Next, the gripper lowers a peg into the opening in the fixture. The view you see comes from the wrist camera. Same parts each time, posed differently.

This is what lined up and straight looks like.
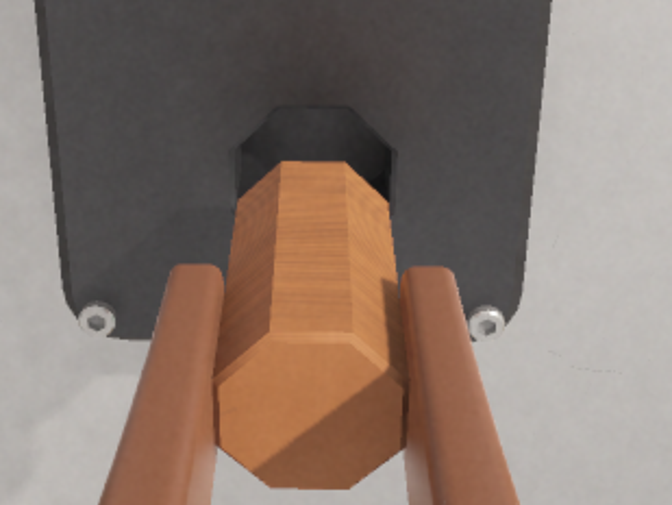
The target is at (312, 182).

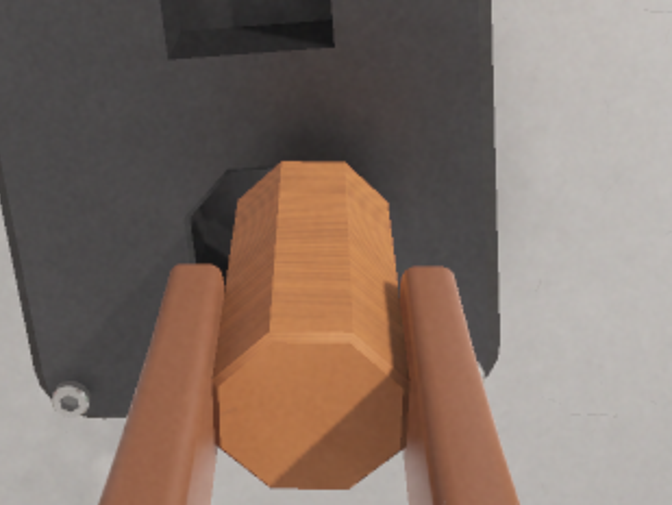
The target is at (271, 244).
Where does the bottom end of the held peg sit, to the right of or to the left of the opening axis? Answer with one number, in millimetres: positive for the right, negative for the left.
5.2
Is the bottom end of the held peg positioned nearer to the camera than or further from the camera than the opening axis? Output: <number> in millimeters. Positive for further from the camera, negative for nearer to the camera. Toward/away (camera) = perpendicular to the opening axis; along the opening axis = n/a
-6.8
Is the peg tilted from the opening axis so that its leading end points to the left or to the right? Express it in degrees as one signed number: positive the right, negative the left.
-1

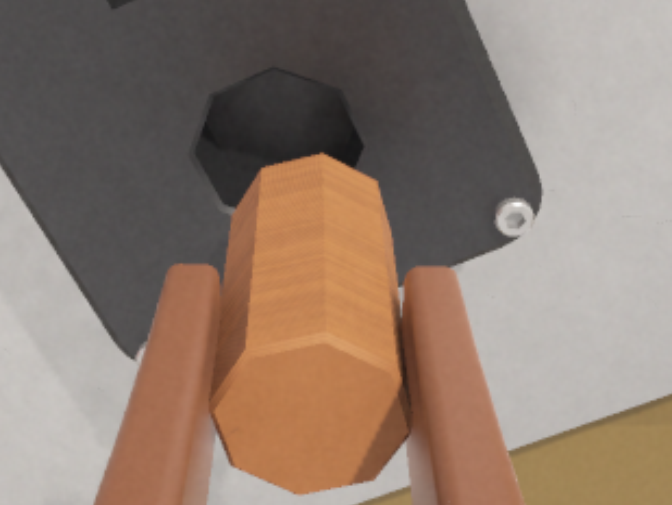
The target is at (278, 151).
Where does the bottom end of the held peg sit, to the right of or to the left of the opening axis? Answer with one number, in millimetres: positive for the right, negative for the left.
4.8
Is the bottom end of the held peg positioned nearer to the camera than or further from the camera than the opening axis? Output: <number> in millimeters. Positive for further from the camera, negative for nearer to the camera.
4.0
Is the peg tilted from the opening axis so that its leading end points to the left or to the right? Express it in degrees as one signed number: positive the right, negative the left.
0

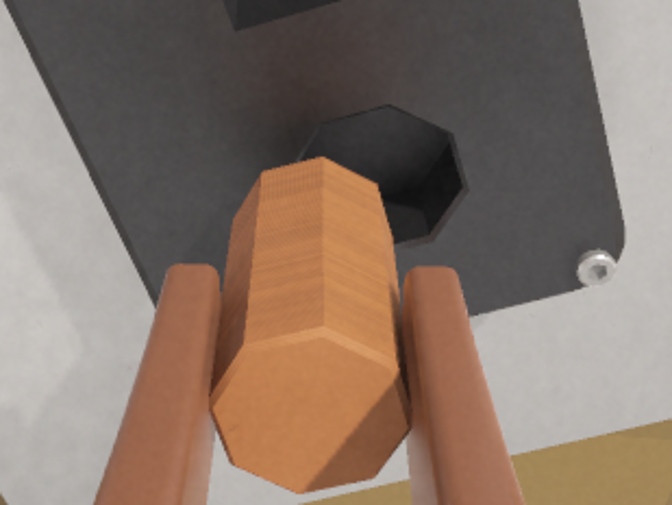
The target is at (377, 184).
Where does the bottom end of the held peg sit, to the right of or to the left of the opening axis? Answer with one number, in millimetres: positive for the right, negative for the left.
-9.0
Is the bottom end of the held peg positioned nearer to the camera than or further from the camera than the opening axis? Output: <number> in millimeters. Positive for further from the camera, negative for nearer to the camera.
0.1
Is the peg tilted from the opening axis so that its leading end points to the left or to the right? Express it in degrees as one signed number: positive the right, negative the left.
1

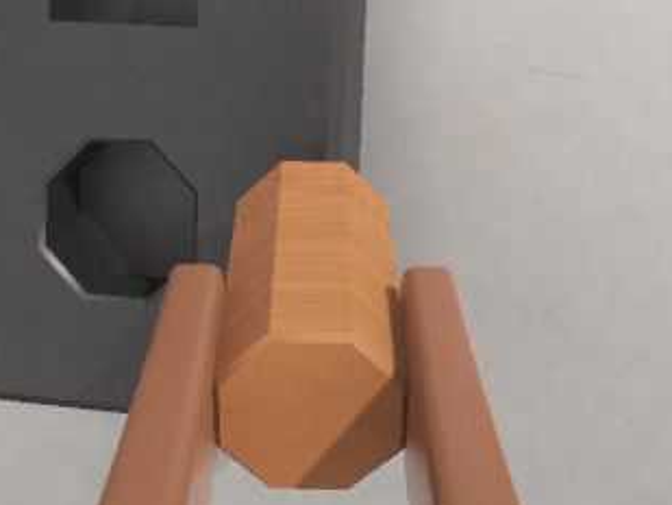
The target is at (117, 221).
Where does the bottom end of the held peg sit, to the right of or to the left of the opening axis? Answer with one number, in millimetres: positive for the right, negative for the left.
28.8
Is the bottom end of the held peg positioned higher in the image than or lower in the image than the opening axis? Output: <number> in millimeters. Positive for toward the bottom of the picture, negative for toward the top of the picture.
-1.6
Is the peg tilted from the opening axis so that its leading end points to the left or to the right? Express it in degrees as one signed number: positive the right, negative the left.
-9

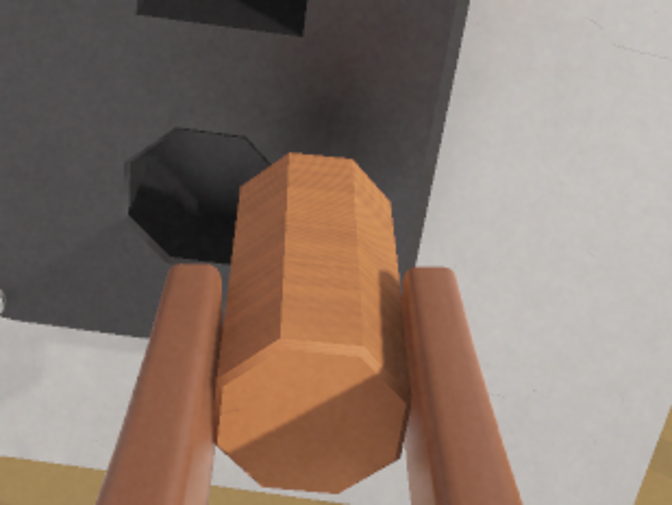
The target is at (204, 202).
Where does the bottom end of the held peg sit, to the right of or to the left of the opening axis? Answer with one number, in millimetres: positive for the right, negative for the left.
14.5
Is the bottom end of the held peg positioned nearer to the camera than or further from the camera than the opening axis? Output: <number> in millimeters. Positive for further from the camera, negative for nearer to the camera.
-8.3
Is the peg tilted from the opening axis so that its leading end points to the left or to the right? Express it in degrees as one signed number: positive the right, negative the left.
-3

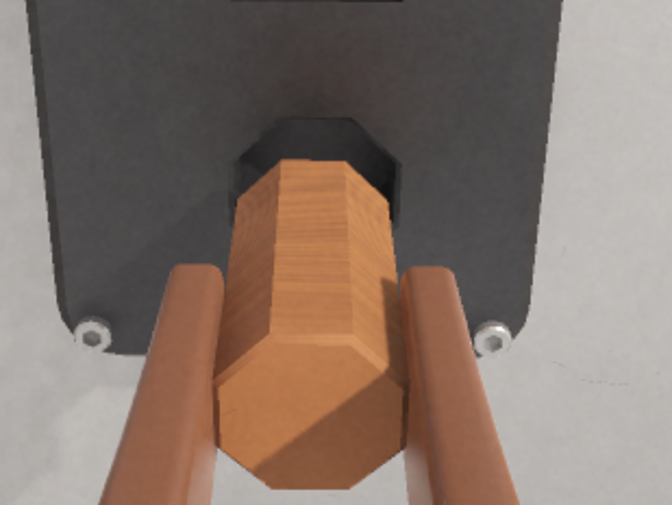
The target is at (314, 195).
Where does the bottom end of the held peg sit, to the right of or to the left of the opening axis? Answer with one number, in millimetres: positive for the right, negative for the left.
-0.3
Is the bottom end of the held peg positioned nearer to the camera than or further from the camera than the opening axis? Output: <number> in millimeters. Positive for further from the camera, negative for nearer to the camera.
0.1
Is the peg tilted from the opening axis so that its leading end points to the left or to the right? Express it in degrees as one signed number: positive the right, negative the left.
0

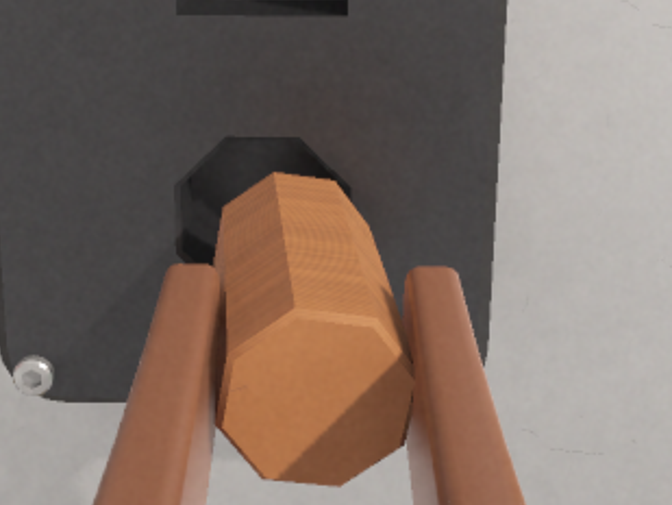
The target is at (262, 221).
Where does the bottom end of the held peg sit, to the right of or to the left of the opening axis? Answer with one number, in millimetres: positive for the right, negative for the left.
4.0
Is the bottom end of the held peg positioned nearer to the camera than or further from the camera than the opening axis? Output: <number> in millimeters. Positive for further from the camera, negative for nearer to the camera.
1.2
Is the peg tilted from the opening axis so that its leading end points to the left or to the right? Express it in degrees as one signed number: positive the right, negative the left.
-6
